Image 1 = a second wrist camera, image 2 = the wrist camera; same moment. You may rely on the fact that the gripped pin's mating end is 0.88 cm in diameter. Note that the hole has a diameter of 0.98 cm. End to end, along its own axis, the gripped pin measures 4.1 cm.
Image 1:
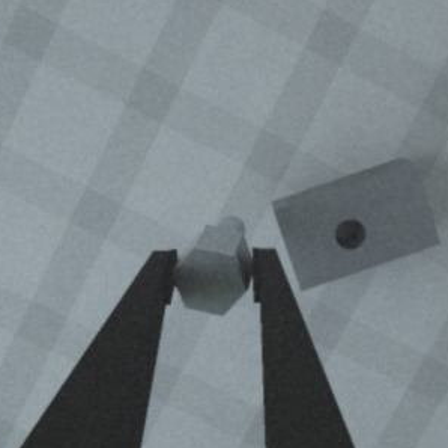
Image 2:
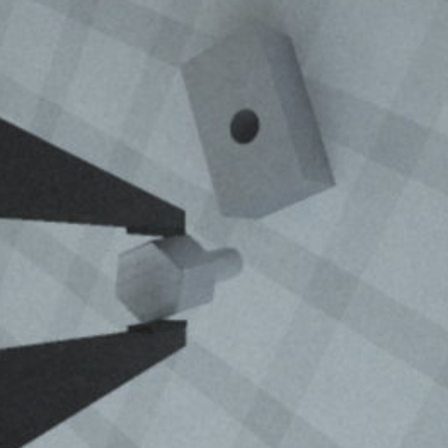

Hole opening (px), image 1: (350, 234)
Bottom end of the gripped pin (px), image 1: (231, 229)
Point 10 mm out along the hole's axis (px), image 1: (355, 241)
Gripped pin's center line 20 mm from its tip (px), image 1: (221, 252)
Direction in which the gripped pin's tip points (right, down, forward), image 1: [0.08, -0.27, 0.96]
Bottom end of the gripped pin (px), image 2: (228, 263)
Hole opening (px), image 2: (244, 126)
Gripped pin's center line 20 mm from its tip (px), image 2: (193, 271)
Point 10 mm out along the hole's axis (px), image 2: (223, 120)
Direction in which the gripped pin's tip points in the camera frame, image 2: [0.46, -0.11, 0.88]
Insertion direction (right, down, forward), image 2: [0.57, 0.00, 0.82]
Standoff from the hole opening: 3.6 mm
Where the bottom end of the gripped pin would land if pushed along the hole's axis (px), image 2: (235, 263)
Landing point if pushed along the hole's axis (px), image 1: (231, 227)
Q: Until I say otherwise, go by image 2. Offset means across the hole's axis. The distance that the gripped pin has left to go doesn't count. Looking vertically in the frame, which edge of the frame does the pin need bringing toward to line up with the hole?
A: The top edge
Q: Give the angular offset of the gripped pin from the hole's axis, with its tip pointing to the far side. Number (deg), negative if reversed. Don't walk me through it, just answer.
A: +9
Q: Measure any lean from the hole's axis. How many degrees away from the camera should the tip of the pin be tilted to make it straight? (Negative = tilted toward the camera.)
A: -9°
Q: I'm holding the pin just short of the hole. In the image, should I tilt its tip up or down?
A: Down
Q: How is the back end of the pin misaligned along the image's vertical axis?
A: Tilted down
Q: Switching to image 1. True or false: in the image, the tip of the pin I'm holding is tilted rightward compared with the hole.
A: True
